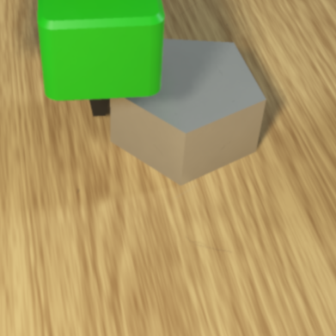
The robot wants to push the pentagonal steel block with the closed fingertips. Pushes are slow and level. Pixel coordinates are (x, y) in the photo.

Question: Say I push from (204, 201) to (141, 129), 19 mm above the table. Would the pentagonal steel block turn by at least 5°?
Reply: Yes.
